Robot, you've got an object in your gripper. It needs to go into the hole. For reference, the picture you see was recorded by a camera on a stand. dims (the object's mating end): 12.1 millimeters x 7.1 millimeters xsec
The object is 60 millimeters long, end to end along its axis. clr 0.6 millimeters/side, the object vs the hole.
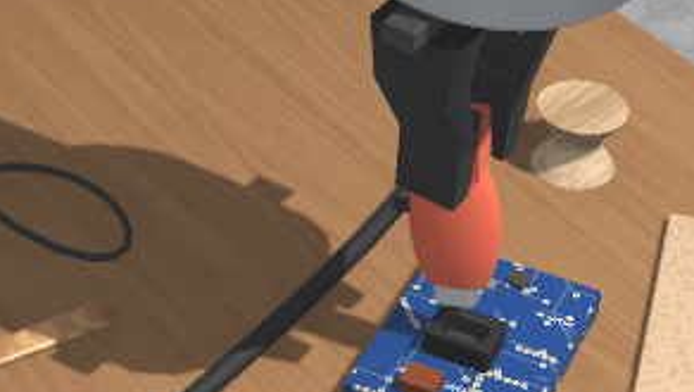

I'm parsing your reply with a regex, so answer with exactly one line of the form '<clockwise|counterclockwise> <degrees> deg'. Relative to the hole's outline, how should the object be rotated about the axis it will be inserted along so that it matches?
clockwise 8.1 deg
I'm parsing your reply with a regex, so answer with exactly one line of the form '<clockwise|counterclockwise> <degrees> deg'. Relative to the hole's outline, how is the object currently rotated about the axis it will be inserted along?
counterclockwise 8.1 deg
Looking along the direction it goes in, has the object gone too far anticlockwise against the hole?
Yes
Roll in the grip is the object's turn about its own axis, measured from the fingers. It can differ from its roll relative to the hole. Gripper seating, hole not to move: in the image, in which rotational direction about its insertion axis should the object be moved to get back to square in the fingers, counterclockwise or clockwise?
Clockwise
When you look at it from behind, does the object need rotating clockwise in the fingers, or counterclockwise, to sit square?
clockwise
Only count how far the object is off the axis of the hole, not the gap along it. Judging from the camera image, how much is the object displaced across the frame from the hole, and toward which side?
3.5 mm toward the left
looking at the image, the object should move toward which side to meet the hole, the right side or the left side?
the right side
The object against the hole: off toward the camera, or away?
away
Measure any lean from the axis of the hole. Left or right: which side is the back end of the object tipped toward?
Left
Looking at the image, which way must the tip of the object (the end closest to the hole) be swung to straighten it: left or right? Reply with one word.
left
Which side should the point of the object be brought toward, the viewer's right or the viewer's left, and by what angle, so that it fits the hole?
The viewer's left, 7.0°
